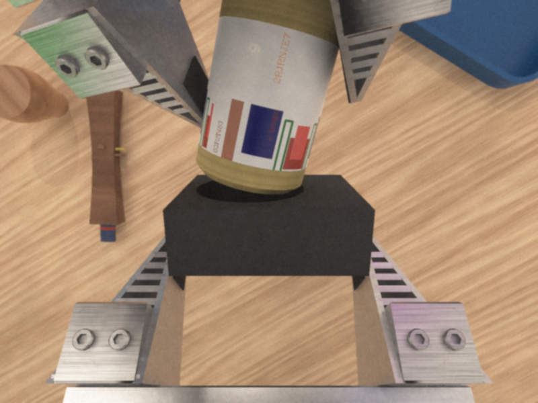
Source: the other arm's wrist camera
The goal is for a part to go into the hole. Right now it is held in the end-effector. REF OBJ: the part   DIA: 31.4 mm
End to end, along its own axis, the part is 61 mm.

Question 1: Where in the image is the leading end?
(248, 176)
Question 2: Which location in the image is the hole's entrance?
(250, 187)
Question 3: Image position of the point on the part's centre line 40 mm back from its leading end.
(280, 30)
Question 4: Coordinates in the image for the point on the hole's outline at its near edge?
(251, 202)
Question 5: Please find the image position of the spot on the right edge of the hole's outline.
(303, 186)
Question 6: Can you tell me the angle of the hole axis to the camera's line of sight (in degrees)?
76°
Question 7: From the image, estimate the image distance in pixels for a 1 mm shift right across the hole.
3.3
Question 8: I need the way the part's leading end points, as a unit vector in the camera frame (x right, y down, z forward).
[-0.23, 0.91, 0.33]
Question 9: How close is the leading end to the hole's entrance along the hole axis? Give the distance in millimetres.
3.9 mm
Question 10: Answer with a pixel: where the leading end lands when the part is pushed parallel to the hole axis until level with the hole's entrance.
(248, 189)
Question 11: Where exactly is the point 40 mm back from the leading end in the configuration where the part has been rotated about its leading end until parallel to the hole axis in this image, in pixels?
(245, 27)
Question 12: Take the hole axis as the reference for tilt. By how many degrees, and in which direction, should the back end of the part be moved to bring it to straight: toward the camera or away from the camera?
5°, away from the camera
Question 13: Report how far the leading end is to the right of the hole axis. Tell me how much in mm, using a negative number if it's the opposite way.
-0.6
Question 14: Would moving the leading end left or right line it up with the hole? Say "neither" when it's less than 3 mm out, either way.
neither
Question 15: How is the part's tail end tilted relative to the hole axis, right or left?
right
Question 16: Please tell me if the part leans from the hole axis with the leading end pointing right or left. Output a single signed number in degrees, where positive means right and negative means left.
-13
